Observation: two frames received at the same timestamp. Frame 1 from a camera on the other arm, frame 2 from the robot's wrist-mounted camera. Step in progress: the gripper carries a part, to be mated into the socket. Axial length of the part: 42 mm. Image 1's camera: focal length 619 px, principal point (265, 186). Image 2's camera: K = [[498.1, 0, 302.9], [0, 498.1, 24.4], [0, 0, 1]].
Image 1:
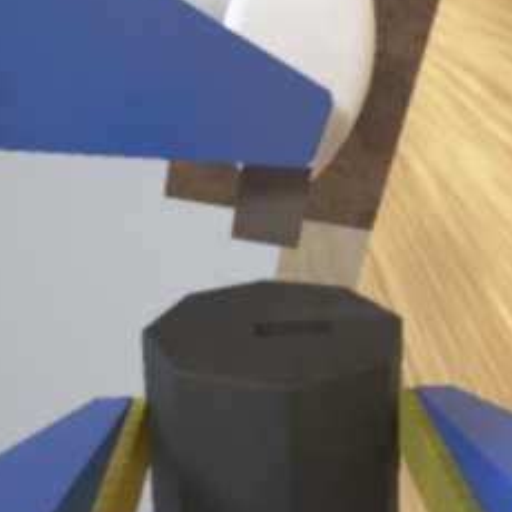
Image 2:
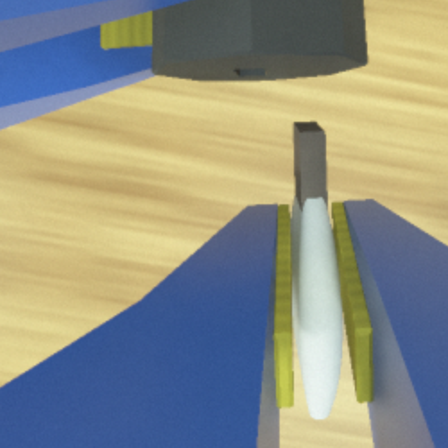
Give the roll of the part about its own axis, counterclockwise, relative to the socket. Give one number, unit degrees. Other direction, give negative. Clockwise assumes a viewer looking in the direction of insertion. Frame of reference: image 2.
-6
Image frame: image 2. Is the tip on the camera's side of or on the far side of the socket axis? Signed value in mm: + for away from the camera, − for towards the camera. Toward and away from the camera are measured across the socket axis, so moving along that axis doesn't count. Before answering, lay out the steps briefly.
Image 2: tip at (308, 126), socket at (250, 72)
Image 1: tip at (264, 240), socket at (294, 326)
Let g be the gap along the axis, d the offset away from image 2's camera, and s the offset to the right in image 2
s ≈ 9.2 mm
In image 2 it looks 8.9 mm out along the axis: 0.99 g + 0.12 d - 0.01 s = 8.9
In image 1 it looks -4.2 mm across the axis (right is positive): 1.0 d - 0.08 s = -4.2
Solving: g = 9.5 mm, d = -3.5 mm
Answer: -3.5
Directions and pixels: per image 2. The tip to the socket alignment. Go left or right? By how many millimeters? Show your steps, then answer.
Tip at (308, 126), socket at (250, 72)
Gap along the axis ≈ 9.4 mm
Pushed straight in, it lands at (305, 68)
Its miss has a component of 55.0 px right
Scale that way ≈ 5.97 px/mm
Offset = 55.0 / 5.97 = 9.2 mm
Answer: Left, 9.2 mm
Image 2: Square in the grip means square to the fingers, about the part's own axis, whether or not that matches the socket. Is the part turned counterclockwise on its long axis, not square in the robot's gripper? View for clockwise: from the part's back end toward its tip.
No
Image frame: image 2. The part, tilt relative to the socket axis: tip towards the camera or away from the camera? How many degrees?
Towards, 11°
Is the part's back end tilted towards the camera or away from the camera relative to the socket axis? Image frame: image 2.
Away
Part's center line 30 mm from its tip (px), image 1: (300, 30)
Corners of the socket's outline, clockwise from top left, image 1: (254, 321), (330, 317), (336, 331), (256, 335)
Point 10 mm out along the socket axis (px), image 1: (293, 254)
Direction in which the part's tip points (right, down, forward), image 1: [-0.16, 0.97, 0.19]
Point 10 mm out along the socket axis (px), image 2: (252, 132)
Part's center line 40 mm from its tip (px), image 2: (315, 379)
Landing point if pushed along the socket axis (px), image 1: (265, 301)
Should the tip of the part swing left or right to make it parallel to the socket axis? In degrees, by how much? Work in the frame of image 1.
Right, 11°
